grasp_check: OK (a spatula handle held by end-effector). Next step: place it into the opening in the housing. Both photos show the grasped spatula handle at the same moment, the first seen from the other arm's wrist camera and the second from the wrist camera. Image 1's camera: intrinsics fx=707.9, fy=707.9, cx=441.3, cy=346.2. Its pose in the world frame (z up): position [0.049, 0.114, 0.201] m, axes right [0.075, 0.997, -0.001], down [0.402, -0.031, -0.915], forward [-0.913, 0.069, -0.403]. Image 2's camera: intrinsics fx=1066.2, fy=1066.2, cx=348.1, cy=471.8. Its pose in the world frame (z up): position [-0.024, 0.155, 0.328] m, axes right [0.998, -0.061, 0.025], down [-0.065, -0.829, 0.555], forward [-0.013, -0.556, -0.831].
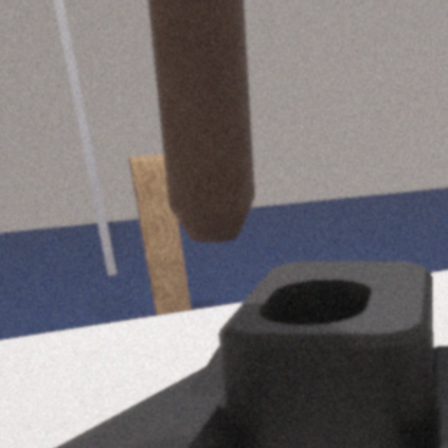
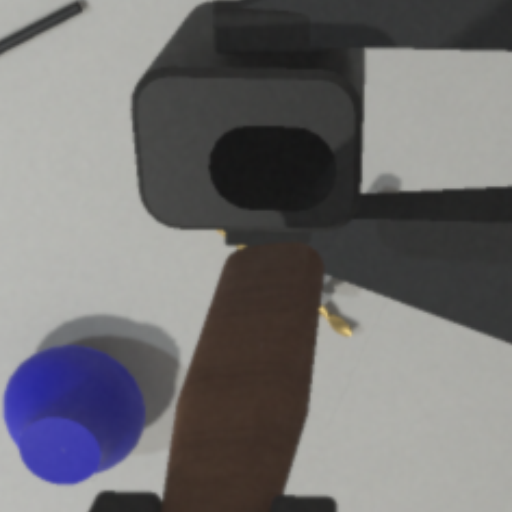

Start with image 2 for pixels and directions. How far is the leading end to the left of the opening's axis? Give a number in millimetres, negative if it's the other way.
-3.5
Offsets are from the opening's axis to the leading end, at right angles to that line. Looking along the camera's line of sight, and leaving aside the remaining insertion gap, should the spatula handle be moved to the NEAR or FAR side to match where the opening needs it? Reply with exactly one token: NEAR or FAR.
NEAR
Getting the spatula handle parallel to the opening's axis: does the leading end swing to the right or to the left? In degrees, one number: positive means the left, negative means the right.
1
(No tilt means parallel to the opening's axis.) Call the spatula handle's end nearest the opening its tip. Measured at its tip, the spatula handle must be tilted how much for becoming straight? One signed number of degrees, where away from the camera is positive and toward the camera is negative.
-2°
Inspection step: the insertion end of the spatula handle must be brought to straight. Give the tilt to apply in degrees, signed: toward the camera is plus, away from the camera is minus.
2°
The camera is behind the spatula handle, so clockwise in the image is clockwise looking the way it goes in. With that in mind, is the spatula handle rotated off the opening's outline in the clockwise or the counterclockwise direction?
It's rotated off in the counterclockwise direction.
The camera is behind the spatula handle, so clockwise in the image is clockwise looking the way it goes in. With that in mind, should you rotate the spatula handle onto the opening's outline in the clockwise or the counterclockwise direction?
Rotate it in the clockwise direction.
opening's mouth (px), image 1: [317, 299]
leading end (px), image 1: [216, 234]
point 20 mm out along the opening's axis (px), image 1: [306, 130]
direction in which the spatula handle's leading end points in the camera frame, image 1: [-0.04, 0.93, 0.36]
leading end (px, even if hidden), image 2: [275, 262]
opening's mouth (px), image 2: [272, 169]
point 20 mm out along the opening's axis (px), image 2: [260, 217]
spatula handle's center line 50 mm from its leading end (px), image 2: [238, 427]
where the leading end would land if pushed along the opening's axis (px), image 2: [279, 241]
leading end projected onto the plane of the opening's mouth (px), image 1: [224, 302]
